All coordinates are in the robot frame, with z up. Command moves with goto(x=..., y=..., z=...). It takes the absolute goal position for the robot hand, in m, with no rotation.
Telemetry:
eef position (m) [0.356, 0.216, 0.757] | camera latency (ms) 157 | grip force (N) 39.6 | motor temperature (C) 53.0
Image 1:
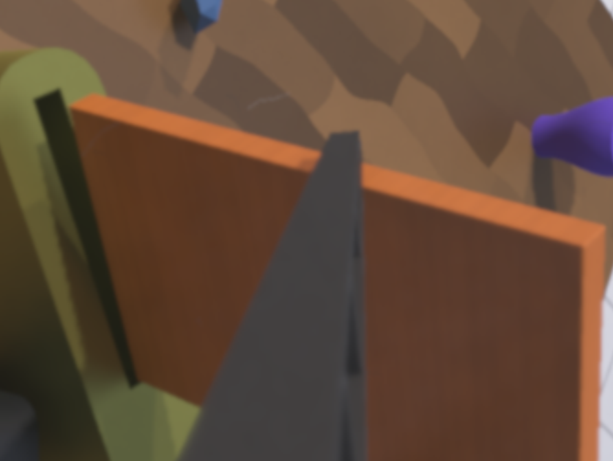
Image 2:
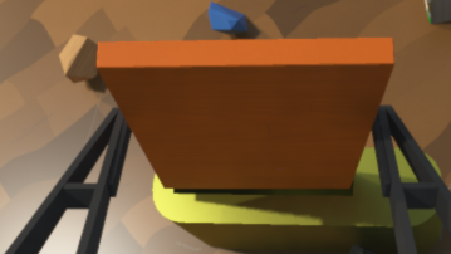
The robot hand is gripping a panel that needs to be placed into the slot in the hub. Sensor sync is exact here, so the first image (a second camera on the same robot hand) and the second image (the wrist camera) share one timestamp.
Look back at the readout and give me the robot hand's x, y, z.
[0.356, 0.216, 0.757]

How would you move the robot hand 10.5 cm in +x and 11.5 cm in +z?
goto(x=0.461, y=0.216, z=0.872)
